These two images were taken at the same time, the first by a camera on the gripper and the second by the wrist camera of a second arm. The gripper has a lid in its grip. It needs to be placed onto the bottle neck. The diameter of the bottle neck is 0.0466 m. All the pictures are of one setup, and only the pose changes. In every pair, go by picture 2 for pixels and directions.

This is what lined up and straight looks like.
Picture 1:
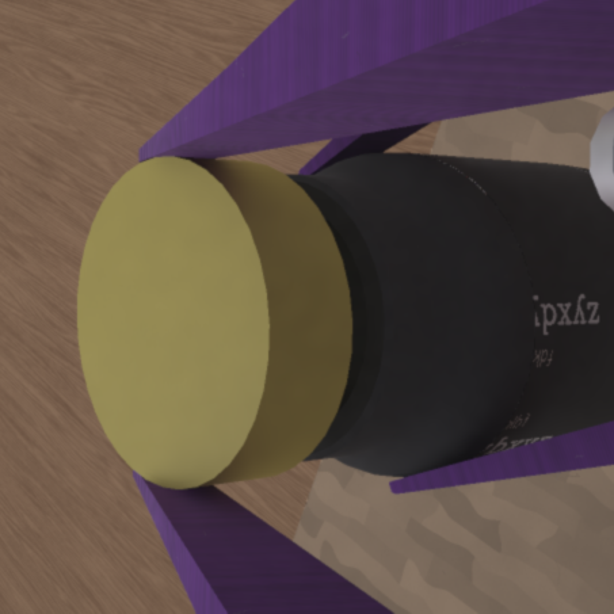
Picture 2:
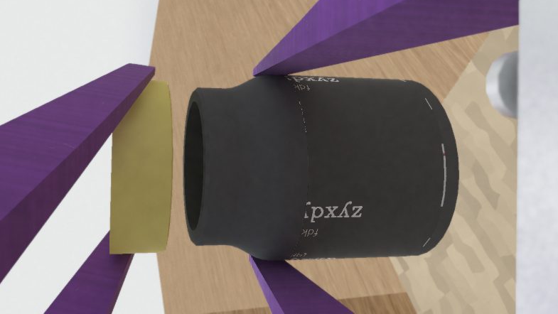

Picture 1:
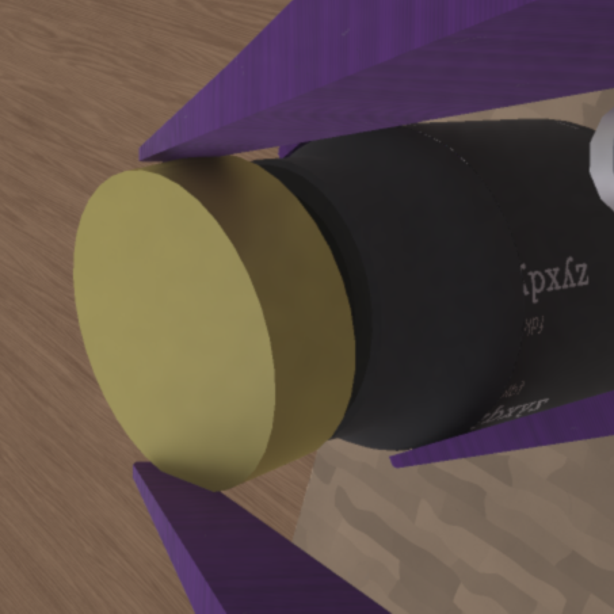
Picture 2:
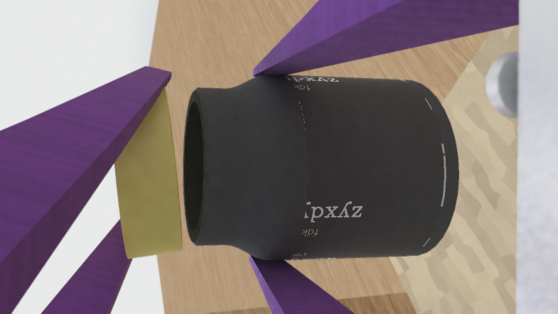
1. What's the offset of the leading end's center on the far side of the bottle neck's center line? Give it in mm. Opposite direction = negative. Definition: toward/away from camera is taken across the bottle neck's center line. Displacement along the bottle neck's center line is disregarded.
0
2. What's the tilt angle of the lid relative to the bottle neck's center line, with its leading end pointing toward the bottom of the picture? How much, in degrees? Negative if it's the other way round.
-7
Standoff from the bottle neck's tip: 6 mm

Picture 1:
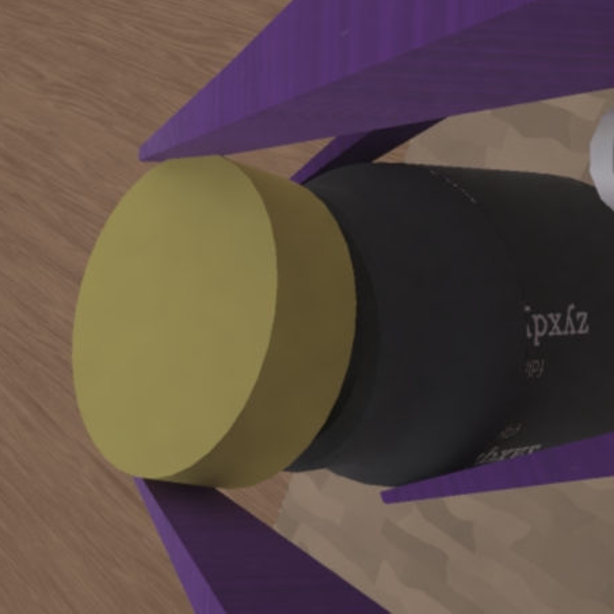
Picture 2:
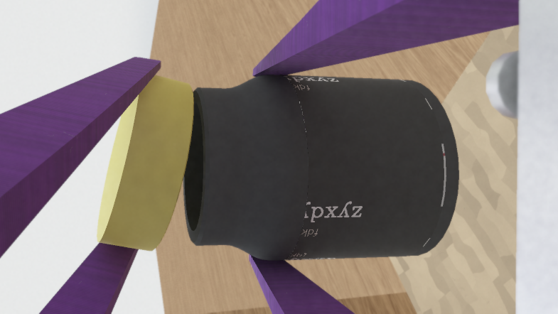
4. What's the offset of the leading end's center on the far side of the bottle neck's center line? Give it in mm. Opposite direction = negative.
0
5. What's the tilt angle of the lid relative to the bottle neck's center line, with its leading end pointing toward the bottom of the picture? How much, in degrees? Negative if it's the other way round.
12
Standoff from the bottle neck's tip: 7 mm
